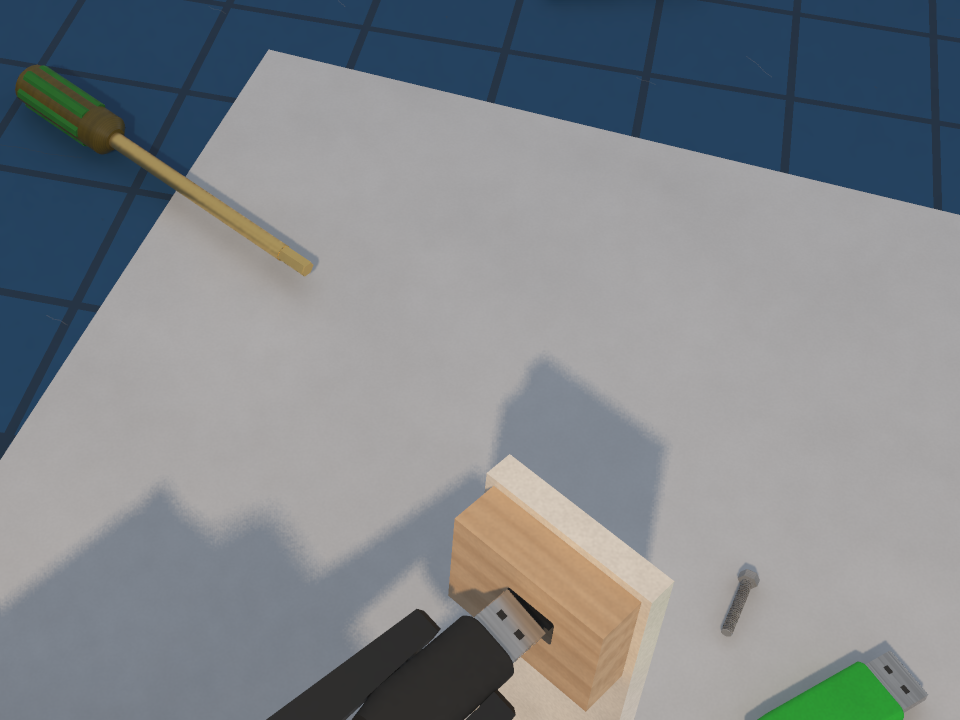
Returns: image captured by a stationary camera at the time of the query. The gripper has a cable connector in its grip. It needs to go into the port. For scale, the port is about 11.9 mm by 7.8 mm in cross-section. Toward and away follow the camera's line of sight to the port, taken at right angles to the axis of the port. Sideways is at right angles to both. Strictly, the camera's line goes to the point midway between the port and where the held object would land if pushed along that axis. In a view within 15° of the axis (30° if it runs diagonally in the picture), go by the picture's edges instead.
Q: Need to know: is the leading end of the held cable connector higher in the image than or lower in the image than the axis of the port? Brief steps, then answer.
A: Tip at [521, 616], port at [529, 616]
Gap along the axis ≈ 1.2 mm
Pushed straight in, it lands at [525, 612]
Its miss has a component of 5.0 px up in the image
Scale that way ≈ 5.29 px/mm
Offset = 5.0 / 5.29 = 0.9 mm
=> Higher

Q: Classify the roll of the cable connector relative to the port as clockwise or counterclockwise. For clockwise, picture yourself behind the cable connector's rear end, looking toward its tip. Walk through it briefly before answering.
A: Across its tip, its midline runs from [501, 594] to [540, 638]
Matched to the port, that would run from [500, 598] to [542, 634]
So it's rolled about 17° clockwise
=> Clockwise

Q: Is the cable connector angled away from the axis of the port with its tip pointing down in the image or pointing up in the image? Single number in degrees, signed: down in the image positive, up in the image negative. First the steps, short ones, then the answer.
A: Tip at [521, 616]
30 mm back along its center line: [409, 713]
If it were straight, that would be at [410, 718]
The difference has a component of 3.9 px up in the image
At about 5.62 px/mm, that's 3.9 / 5.62 = 0.7 mm
Its rear end leans asin(0.7 / 30) = 1° that way, so its tip points down in the image
=> 1

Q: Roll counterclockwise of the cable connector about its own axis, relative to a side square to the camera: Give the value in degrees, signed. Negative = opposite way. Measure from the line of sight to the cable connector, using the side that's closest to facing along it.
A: 3

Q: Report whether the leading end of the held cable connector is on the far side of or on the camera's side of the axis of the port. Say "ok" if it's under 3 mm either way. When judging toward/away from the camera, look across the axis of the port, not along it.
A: ok
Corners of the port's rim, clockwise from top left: [507, 586], [554, 624], [550, 645], [504, 607]
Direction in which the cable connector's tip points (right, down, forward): [0.68, -0.49, 0.54]
